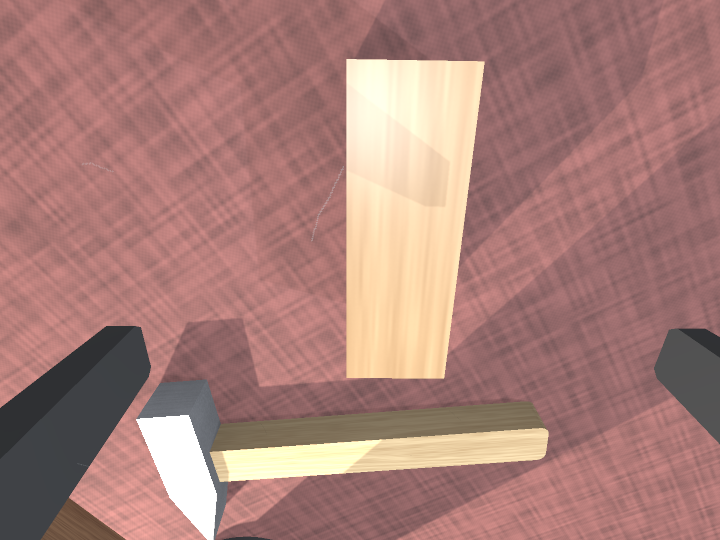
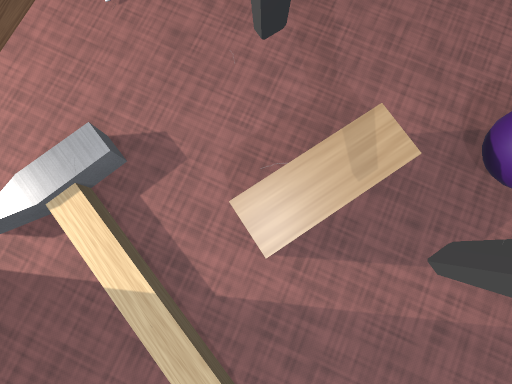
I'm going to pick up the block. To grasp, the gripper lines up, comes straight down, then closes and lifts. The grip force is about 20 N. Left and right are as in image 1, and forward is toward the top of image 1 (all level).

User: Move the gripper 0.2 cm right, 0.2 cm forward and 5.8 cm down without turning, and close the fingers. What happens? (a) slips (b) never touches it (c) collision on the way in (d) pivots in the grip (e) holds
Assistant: e

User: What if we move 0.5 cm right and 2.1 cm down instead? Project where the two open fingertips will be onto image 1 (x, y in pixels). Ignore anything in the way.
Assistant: [209, 295] and [622, 297]

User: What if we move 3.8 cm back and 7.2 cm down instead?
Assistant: [253, 319] and [507, 320]

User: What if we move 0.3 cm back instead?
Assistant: [149, 358] and [656, 360]

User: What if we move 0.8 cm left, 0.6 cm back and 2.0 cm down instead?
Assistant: [155, 319] and [565, 321]
